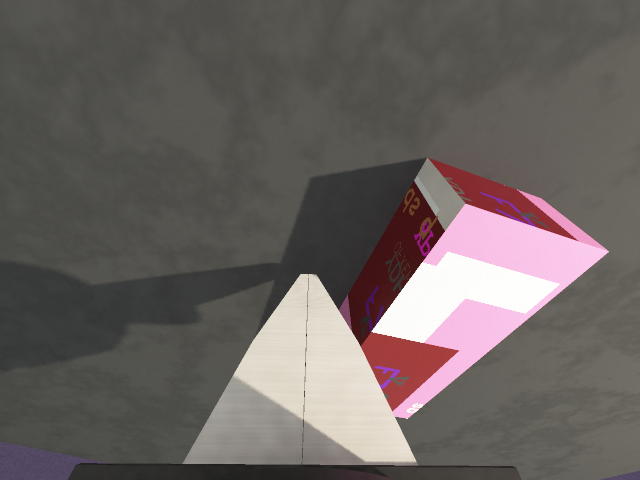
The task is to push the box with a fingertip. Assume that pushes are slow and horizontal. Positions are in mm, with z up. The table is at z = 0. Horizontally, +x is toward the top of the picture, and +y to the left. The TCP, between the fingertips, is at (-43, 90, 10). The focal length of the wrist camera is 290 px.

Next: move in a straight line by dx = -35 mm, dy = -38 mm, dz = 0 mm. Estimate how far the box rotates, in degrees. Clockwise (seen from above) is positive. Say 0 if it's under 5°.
-30

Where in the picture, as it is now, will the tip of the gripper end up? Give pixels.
(384, 327)

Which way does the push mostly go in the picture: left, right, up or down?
right

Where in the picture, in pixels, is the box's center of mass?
(415, 314)
